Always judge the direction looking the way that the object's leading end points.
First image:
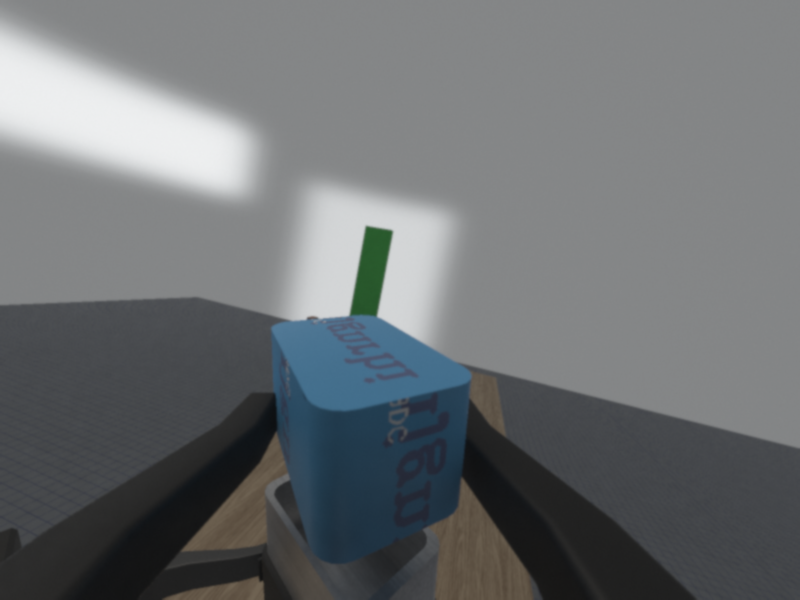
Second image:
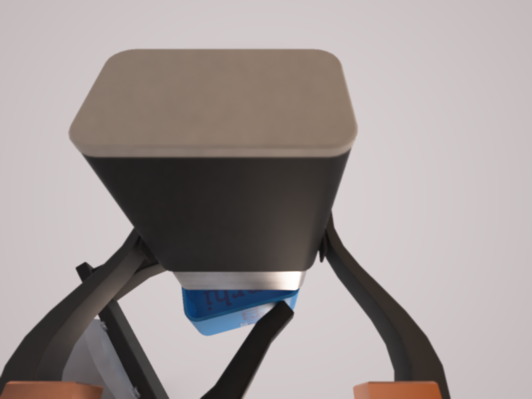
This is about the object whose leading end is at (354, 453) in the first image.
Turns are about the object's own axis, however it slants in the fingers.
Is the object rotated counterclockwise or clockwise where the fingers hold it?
counterclockwise
